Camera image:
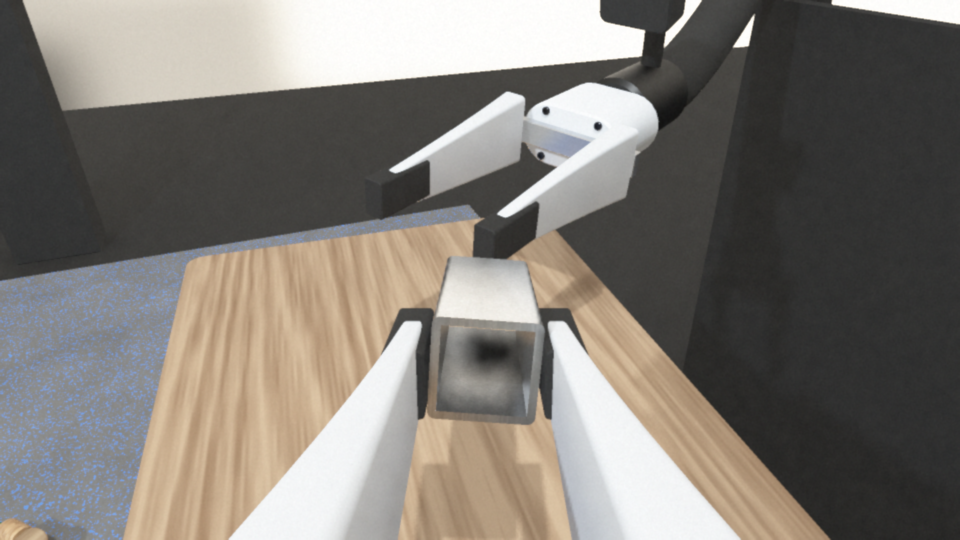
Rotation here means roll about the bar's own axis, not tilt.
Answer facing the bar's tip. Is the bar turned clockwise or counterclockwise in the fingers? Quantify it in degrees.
counterclockwise, 4°

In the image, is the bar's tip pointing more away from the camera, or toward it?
away
